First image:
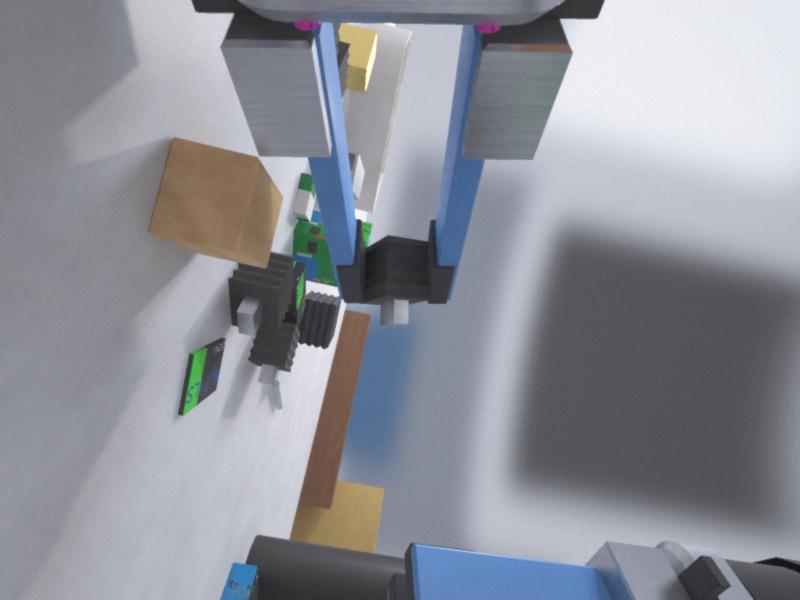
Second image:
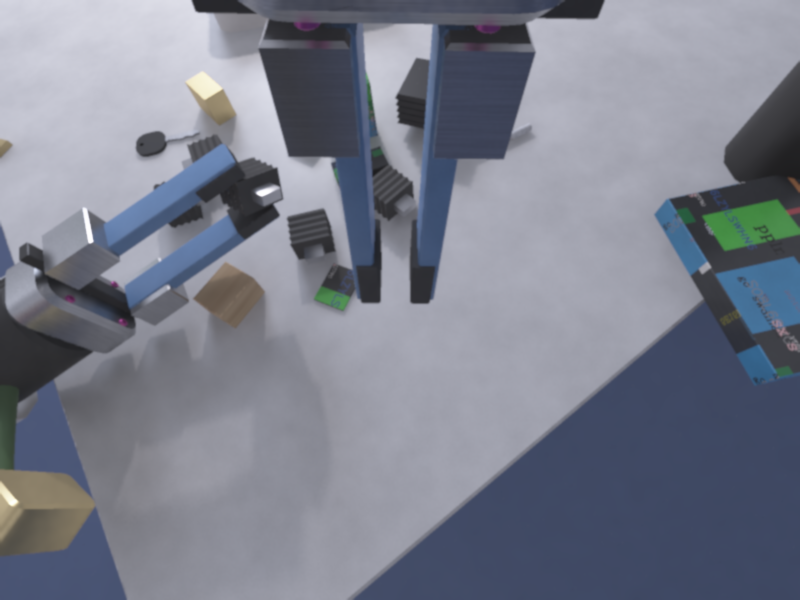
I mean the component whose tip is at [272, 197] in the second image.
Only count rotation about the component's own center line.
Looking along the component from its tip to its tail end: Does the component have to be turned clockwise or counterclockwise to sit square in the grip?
Counterclockwise
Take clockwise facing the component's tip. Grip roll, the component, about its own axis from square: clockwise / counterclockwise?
Clockwise
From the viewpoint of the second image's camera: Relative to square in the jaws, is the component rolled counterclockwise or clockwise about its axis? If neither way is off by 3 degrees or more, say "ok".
Clockwise
